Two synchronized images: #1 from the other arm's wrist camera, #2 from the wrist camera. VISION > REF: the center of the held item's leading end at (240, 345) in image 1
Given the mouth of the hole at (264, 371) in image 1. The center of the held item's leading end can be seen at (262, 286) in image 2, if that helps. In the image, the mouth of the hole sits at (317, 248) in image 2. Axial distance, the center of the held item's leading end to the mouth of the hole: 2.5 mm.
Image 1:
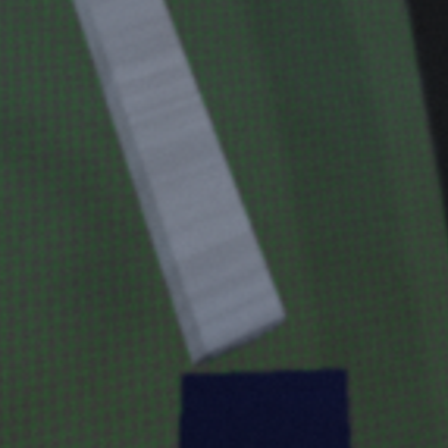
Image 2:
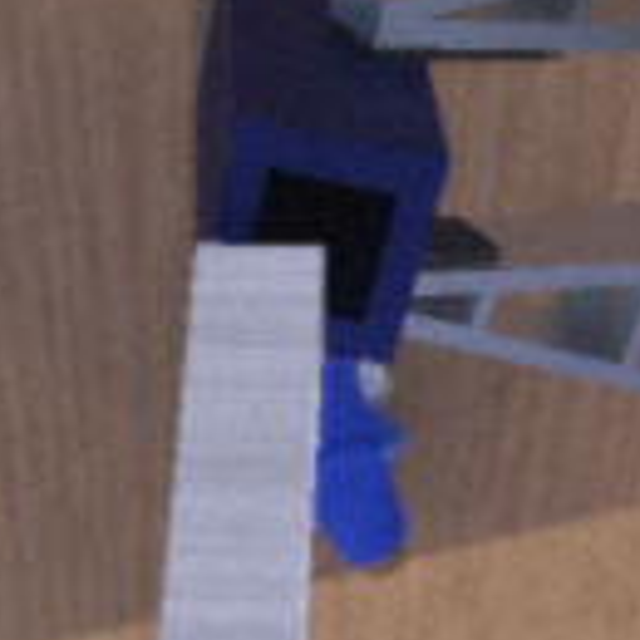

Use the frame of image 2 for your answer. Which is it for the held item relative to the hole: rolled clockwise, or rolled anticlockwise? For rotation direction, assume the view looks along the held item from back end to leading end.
Anticlockwise
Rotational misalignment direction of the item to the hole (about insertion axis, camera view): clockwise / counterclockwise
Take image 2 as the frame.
counterclockwise
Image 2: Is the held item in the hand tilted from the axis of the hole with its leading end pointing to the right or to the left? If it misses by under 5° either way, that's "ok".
Right
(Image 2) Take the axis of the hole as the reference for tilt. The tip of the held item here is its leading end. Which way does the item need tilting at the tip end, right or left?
Left
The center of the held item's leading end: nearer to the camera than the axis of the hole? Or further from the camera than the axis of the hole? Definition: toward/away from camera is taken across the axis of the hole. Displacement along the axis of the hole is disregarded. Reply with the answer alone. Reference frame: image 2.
Further
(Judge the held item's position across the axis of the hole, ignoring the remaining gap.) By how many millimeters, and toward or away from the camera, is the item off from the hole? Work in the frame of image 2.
1.3 mm away from the camera.
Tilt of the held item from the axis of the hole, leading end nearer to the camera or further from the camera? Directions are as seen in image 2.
Nearer
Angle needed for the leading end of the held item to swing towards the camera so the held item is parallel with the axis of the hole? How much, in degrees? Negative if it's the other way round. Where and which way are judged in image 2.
-21
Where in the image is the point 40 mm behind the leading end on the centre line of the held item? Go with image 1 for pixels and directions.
(126, 26)
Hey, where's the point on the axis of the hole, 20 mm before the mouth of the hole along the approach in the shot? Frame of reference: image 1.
(260, 171)
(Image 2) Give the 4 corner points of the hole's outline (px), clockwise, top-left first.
(267, 166), (400, 194), (364, 324), (238, 299)
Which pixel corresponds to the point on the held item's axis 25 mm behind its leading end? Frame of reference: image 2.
(240, 565)
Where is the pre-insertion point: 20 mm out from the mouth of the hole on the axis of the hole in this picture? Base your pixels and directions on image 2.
(331, 377)
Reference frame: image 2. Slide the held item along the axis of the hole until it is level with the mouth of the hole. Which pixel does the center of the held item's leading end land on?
(261, 271)
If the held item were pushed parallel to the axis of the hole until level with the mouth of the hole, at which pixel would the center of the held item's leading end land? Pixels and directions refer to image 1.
(240, 372)
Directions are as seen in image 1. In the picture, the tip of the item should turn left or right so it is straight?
left
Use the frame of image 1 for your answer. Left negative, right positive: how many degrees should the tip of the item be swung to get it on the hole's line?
-22°
